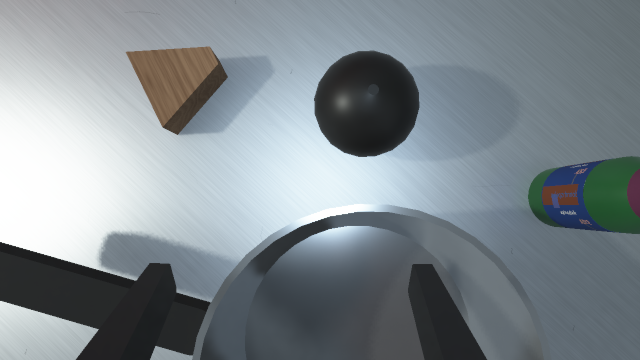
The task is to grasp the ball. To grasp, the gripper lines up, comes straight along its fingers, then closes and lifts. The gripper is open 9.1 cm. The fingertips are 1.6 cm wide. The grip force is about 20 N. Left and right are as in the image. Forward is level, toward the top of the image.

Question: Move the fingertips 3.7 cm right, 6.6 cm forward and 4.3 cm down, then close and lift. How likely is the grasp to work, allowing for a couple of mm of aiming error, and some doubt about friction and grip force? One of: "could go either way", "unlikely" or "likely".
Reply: unlikely
